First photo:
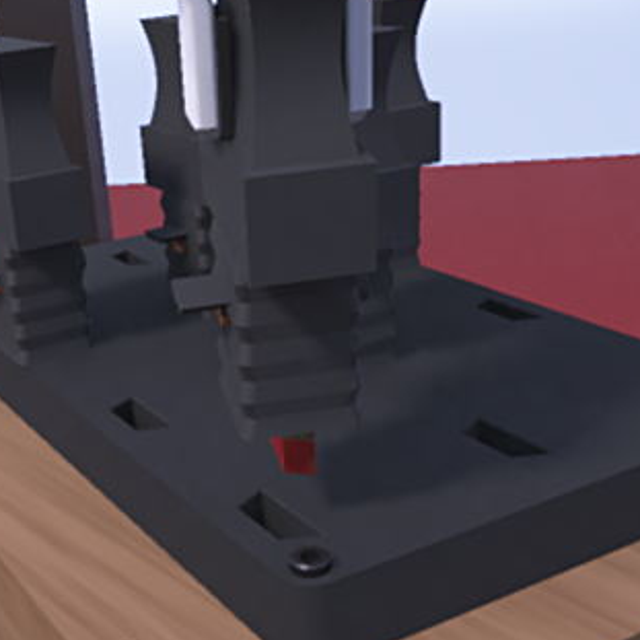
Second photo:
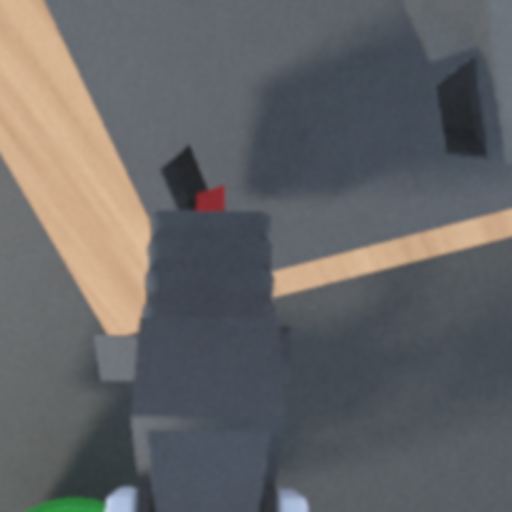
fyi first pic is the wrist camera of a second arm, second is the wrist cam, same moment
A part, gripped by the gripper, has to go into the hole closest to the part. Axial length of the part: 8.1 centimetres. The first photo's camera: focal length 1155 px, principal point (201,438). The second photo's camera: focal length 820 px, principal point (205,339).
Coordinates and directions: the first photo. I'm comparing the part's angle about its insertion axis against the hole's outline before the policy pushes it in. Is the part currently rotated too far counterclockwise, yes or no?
No.
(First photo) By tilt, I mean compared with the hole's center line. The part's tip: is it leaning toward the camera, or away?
away
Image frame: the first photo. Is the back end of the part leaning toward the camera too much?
Yes
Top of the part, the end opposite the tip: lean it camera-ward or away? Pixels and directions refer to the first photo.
Away
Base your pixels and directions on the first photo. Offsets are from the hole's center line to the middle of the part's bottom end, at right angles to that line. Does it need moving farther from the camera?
No.
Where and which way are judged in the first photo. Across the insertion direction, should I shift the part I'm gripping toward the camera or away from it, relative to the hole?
I should shift it toward the camera.
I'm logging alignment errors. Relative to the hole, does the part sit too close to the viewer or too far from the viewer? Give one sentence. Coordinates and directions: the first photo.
It sits too far from the viewer.
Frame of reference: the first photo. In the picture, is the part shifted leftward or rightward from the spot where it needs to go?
It's shifted rightward.
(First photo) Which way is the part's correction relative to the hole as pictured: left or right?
Left
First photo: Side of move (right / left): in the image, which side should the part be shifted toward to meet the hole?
Left
